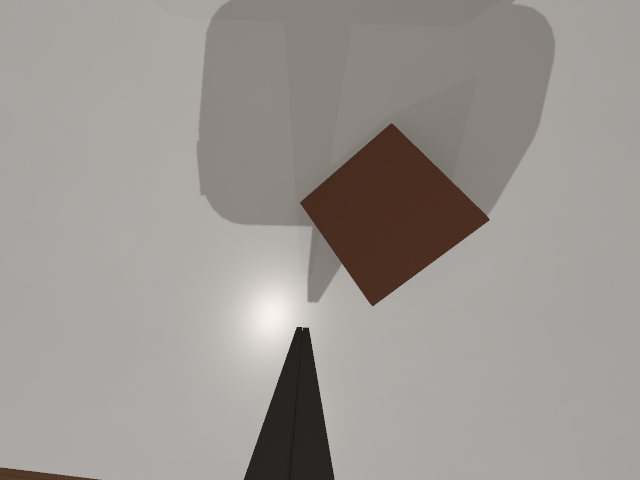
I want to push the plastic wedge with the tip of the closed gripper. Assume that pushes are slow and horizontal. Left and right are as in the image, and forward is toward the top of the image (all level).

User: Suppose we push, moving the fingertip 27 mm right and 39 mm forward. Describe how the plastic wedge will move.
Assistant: It slides along with almost no turn.

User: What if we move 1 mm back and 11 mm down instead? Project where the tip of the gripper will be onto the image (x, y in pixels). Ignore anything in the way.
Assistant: [303, 327]

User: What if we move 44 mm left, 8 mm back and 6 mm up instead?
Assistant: [200, 364]

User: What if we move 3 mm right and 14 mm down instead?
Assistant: [309, 323]

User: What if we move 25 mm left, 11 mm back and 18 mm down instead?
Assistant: [256, 337]

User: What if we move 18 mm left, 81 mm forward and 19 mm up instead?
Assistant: [235, 153]
